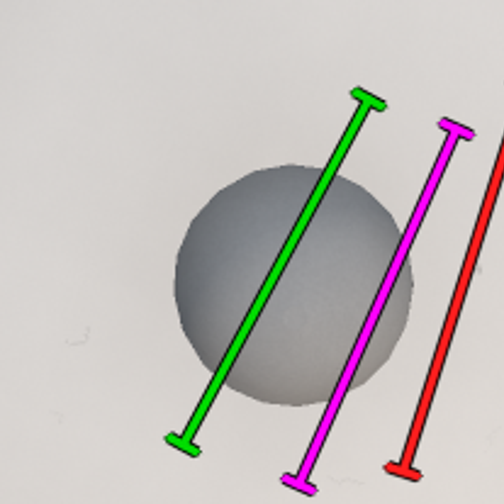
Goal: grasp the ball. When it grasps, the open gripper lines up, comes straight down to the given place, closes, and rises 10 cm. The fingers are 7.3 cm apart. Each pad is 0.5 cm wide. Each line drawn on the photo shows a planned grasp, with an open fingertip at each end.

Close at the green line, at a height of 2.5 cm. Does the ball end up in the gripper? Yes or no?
Yes
